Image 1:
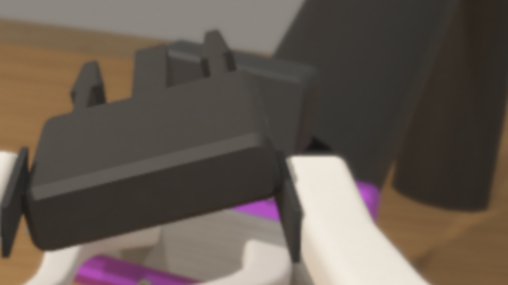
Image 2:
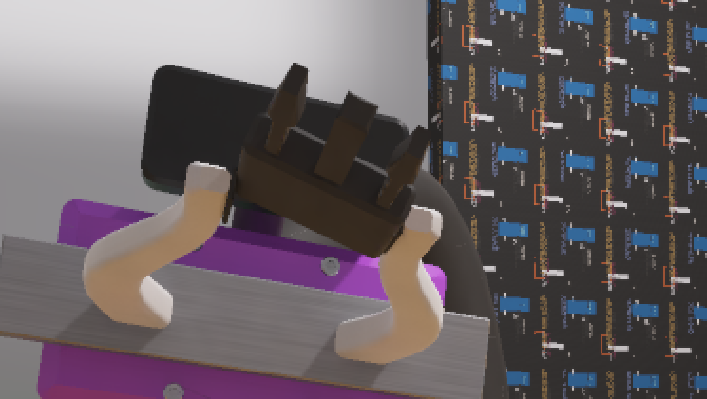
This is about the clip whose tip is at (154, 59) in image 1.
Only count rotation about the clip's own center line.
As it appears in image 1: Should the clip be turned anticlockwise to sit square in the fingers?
No
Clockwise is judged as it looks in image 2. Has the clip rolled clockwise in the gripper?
Yes
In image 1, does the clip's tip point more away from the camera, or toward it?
Away
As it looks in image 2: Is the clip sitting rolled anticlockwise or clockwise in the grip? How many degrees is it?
16° clockwise
